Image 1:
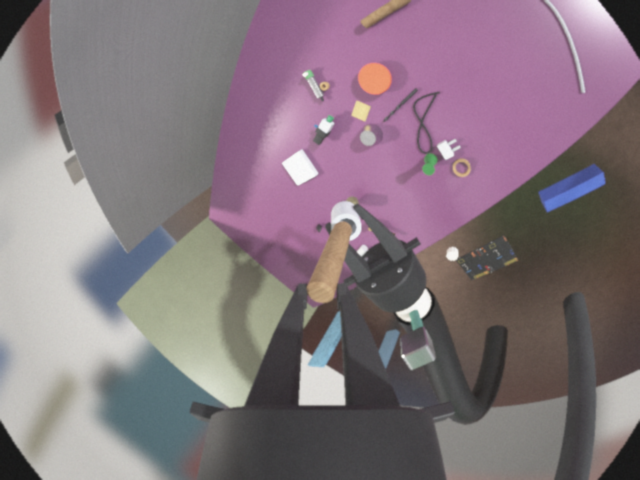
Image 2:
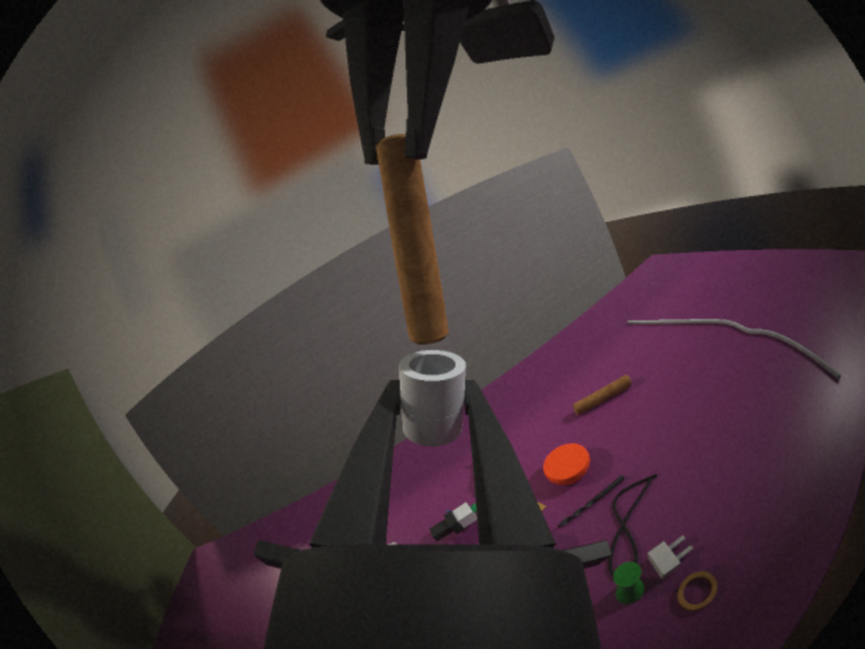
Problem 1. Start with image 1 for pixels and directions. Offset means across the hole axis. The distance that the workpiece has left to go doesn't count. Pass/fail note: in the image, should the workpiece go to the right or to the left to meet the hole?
To the right

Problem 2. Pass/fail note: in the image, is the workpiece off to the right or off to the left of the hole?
Off to the left

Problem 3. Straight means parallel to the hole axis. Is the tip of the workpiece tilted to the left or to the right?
The tip is tilted to the right.

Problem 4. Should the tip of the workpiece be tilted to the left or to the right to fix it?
The tip should be tilted to the left.

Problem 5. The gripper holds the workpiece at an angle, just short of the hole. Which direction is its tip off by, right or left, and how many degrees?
Right, 11 degrees

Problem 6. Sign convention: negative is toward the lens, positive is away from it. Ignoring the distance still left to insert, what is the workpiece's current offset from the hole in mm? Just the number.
-3.5

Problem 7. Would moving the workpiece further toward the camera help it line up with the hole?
No
